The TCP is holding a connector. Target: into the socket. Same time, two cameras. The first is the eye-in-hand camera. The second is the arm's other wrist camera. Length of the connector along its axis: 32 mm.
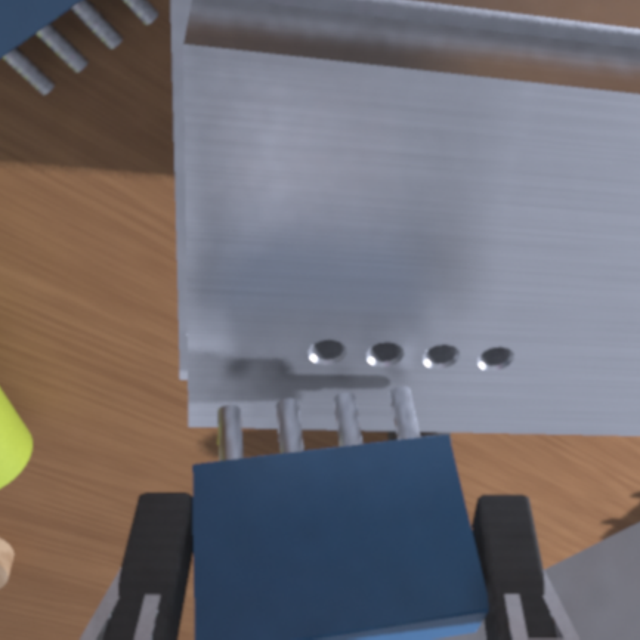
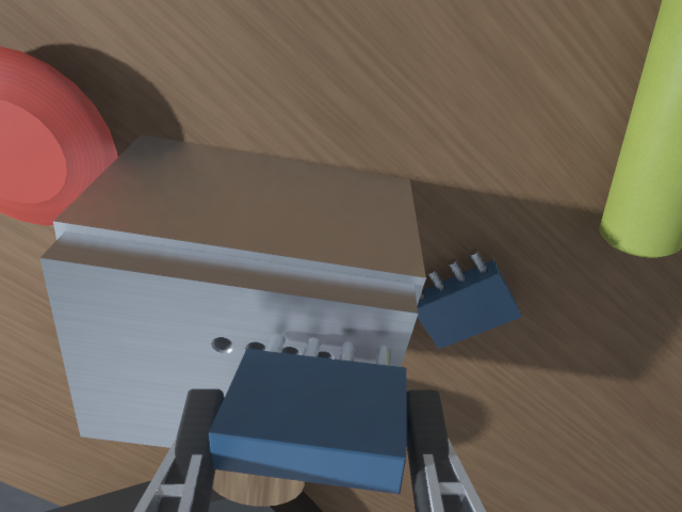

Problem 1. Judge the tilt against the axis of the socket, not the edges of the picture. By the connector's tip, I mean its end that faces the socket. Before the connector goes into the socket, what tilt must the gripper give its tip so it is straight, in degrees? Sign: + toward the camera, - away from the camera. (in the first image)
-7°

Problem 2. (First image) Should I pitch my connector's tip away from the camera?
Yes.

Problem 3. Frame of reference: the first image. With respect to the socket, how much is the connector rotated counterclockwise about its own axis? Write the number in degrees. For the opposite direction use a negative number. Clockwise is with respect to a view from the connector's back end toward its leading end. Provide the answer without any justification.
+6

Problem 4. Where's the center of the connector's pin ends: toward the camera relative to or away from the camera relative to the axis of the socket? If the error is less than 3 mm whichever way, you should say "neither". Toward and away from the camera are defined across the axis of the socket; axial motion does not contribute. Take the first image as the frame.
away

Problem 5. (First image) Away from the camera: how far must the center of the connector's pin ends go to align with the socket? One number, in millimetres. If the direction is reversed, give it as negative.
-4.8

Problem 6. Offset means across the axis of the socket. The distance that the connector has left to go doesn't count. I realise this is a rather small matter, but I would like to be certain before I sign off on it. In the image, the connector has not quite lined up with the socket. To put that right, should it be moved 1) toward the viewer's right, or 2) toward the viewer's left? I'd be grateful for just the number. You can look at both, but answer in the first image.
1

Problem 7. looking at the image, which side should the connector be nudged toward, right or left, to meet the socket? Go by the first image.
right

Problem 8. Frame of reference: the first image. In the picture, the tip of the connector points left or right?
left
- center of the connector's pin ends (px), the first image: (315, 401)
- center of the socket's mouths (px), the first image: (413, 355)
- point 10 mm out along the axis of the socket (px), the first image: (422, 415)
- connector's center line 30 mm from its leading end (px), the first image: (343, 624)
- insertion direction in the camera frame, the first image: [-0.09, -0.70, 0.70]
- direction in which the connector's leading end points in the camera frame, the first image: [-0.17, -0.77, 0.61]
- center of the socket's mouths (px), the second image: (273, 352)
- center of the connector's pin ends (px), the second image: (331, 345)
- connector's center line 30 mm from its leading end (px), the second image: (307, 454)
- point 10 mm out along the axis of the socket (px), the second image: (266, 385)
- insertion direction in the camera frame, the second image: [0.03, -0.57, 0.82]
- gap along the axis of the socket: 2.6 mm
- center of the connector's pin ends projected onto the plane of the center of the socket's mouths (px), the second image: (331, 337)
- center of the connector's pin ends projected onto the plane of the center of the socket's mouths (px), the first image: (315, 386)

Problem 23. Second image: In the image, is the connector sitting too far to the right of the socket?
Yes
